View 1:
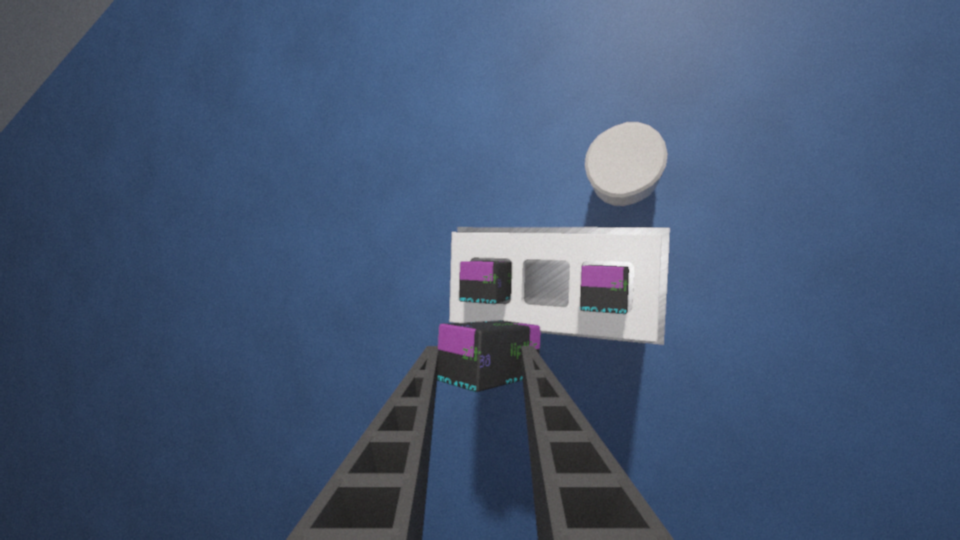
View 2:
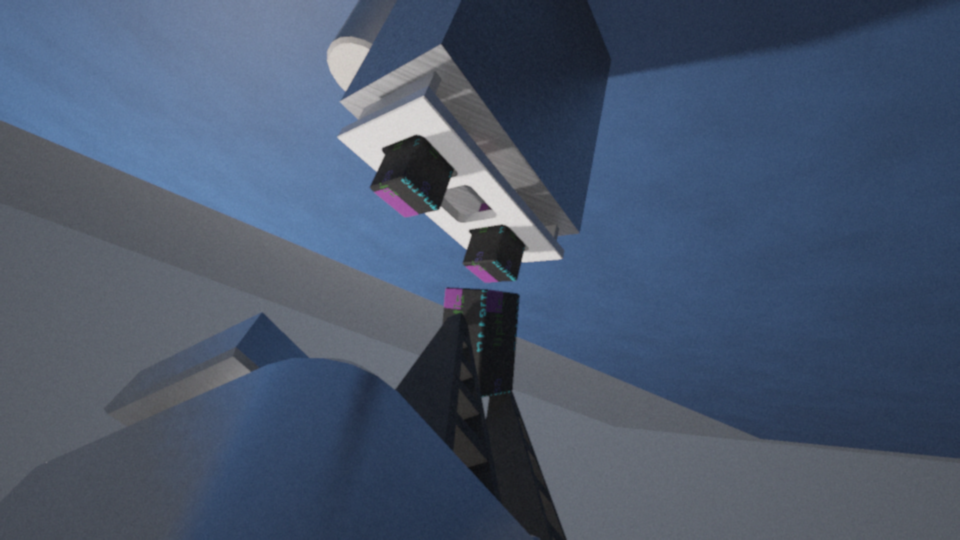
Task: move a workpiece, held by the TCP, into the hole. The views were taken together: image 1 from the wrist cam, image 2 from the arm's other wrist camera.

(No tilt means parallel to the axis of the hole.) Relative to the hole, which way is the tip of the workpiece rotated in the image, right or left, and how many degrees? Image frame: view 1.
Right, 21 degrees
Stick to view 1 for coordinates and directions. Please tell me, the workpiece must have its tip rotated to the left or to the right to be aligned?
To the left.
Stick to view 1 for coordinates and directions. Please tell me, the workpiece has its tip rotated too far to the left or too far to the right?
Too far to the right.
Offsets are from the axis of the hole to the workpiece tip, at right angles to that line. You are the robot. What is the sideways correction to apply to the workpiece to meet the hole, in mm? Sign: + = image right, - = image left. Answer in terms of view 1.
+1.7 mm
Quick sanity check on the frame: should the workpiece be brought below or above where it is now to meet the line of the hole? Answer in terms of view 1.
Above
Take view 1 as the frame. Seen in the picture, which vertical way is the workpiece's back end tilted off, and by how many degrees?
Up, 4°
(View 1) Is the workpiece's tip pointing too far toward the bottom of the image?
Yes
